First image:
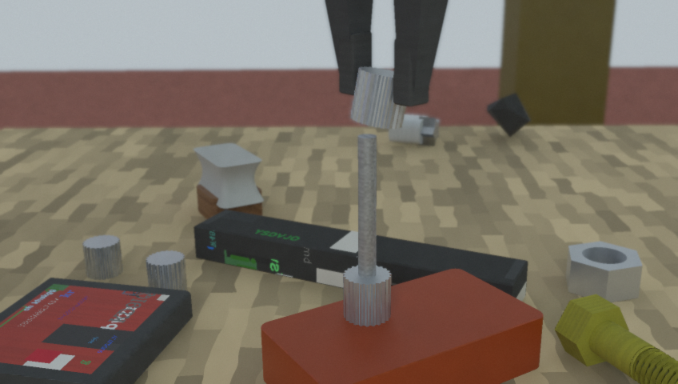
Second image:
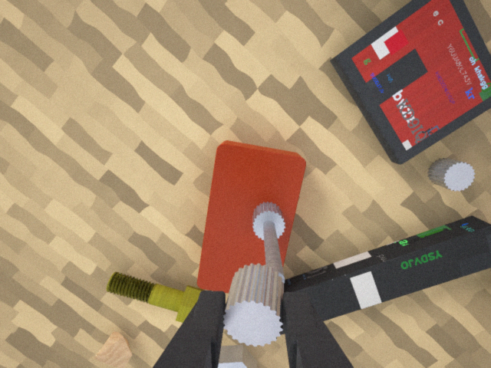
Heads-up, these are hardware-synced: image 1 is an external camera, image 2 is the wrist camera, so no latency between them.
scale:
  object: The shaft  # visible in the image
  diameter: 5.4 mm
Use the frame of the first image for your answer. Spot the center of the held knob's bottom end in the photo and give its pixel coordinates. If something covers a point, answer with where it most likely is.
[376, 121]
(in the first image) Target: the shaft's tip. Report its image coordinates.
[367, 136]
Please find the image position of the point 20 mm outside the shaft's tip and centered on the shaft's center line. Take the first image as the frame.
[367, 66]
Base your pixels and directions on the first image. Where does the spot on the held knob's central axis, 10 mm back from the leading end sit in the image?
[382, 86]
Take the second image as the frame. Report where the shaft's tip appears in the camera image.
[275, 280]
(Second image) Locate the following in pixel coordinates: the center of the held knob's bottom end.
[257, 284]
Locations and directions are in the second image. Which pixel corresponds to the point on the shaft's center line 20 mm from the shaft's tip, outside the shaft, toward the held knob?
[281, 327]
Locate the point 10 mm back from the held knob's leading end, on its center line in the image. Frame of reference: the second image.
[253, 311]
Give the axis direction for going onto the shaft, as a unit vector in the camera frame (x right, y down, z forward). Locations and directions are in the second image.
[0.03, -0.24, 0.97]
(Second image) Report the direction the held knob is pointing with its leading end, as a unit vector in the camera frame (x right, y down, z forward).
[0.14, -0.37, 0.92]
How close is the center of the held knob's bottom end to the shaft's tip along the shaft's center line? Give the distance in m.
0.0054 m
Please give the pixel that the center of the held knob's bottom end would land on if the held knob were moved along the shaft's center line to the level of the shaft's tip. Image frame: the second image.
[257, 274]
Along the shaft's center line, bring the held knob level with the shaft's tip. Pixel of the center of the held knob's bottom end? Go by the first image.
[375, 140]
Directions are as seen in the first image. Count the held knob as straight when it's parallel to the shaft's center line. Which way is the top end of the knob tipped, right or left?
It's tipped right.
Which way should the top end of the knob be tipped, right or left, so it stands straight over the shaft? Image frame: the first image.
It should be tipped left.
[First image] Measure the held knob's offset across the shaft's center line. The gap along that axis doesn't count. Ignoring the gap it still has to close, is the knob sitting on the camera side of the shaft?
Yes
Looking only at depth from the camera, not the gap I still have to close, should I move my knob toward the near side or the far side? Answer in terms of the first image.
Toward the far side.
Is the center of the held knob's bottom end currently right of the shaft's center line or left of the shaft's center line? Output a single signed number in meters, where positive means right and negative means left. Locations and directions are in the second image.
-0.0054
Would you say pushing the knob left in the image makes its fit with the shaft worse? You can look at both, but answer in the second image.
Yes
